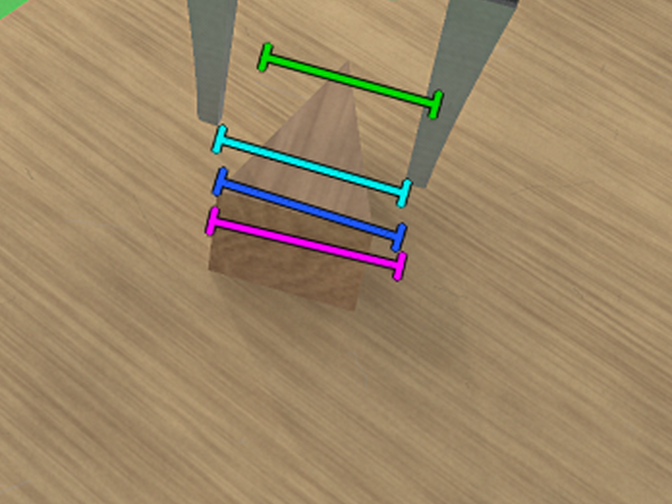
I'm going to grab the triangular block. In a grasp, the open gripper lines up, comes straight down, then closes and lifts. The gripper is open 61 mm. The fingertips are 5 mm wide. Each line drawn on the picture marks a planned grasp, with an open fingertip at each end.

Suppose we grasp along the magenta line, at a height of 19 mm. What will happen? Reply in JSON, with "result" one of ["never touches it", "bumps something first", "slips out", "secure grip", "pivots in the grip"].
{"result": "secure grip"}
